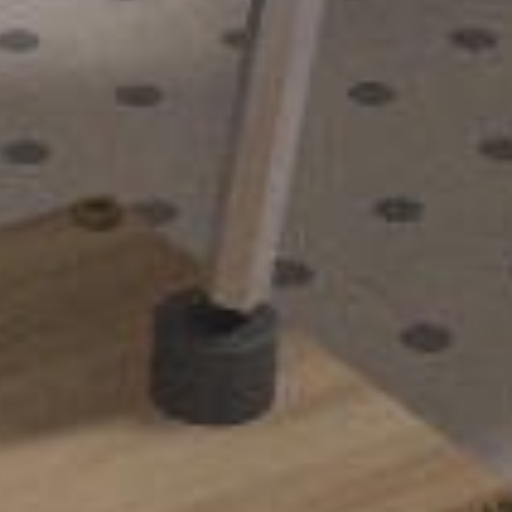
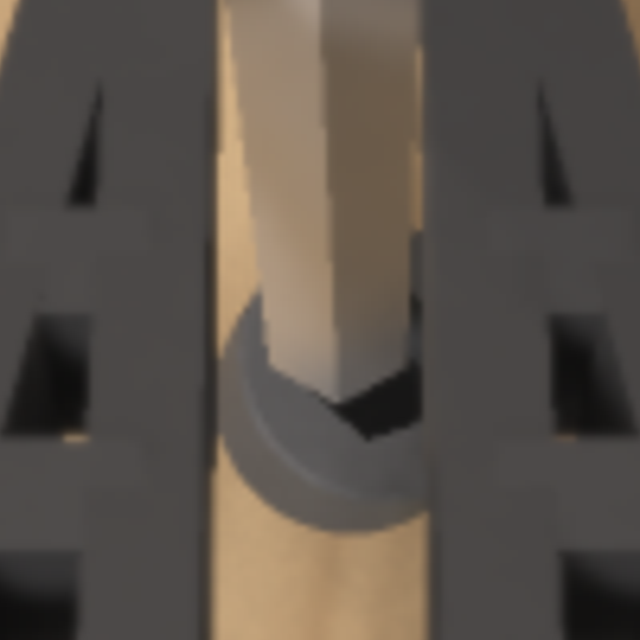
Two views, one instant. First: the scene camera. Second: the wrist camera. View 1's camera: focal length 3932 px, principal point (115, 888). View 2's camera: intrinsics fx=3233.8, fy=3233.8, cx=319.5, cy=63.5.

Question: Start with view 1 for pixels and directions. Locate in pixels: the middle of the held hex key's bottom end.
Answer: (234, 293)
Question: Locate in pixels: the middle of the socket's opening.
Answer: (215, 317)
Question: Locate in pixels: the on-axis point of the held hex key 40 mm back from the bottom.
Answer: (284, 13)
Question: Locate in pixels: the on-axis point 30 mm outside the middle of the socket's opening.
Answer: (226, 90)
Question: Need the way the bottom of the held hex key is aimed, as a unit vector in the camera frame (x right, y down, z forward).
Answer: [-0.12, 0.67, 0.74]
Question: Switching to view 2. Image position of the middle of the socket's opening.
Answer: (381, 359)
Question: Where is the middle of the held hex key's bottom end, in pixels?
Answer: (338, 330)
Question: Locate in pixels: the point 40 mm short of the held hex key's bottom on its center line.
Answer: (327, 66)
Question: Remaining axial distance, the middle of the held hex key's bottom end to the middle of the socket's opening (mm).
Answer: 4.7 mm
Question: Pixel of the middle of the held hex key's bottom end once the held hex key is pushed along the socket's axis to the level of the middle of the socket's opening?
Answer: (324, 349)
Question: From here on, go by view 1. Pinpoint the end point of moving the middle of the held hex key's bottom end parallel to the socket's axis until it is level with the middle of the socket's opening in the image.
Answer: (232, 327)
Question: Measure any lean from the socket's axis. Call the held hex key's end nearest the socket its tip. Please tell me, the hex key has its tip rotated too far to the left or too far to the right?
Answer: Too far to the left.
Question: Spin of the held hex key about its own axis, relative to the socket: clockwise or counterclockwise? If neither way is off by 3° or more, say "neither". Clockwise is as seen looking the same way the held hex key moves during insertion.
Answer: counterclockwise
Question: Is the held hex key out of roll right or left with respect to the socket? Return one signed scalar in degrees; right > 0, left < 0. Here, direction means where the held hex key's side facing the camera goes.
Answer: 10.1
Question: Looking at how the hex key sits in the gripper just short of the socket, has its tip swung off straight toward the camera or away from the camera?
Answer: Its tip has swung 8.5° away from the camera.
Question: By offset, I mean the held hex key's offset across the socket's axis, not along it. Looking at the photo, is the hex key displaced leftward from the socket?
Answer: No
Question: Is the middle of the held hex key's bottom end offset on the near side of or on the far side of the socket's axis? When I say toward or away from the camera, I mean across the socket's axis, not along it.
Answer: near side
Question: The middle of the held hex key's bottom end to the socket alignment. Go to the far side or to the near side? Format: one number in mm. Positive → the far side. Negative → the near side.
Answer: 2.3
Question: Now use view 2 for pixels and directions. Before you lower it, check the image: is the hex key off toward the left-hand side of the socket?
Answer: Yes
